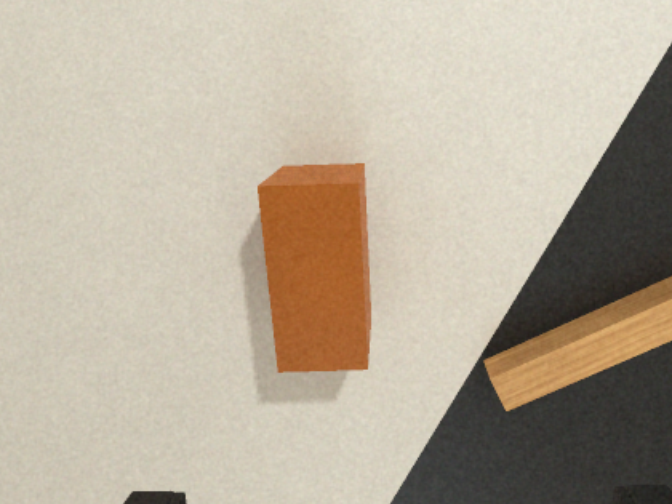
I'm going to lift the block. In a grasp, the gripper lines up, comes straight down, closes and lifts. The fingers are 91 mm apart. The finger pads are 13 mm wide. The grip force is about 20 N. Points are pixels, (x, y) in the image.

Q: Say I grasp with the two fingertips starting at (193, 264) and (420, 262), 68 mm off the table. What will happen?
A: The fingers miss it, and close on air.
